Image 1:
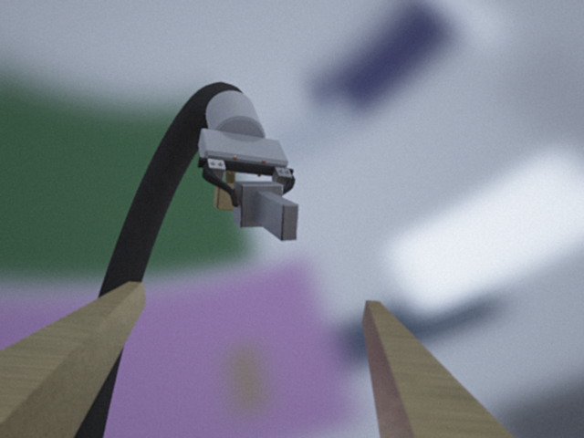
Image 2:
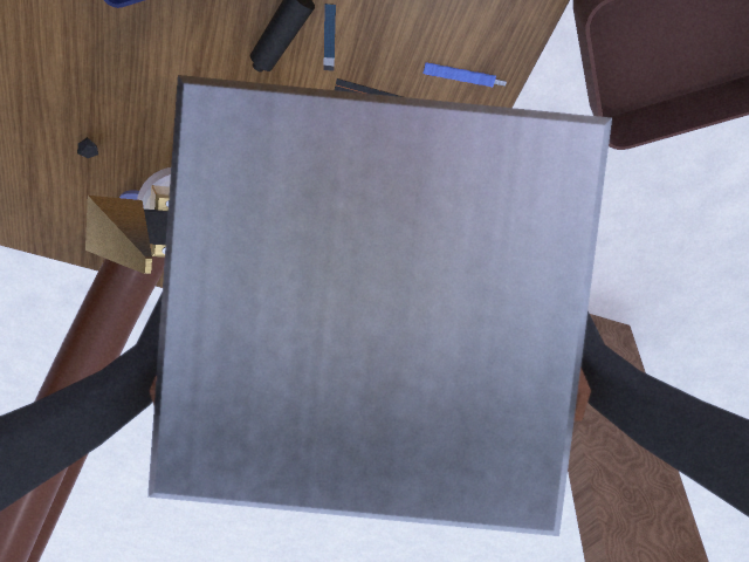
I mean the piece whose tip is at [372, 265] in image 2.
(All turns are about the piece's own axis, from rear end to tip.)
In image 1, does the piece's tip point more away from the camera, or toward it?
toward
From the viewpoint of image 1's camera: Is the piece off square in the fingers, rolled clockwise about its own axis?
no
